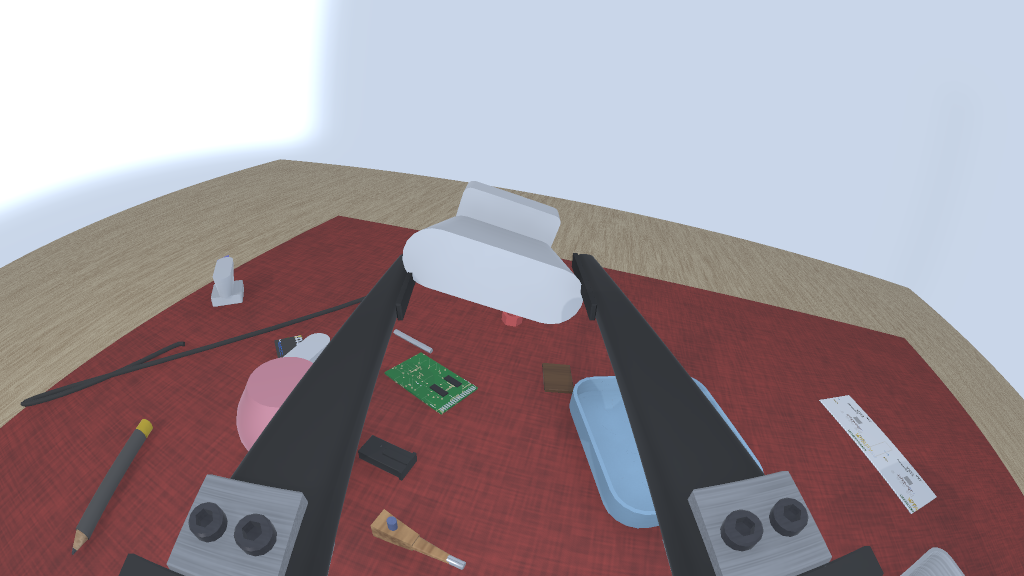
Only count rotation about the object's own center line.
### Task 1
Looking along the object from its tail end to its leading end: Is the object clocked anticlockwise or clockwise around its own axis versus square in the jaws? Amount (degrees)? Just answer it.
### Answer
18° clockwise

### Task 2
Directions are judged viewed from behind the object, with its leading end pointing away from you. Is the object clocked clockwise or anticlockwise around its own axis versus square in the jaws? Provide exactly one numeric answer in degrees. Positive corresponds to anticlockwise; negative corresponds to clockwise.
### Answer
-18

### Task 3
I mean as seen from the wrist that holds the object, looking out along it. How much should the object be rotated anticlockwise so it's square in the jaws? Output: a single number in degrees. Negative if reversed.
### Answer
+18
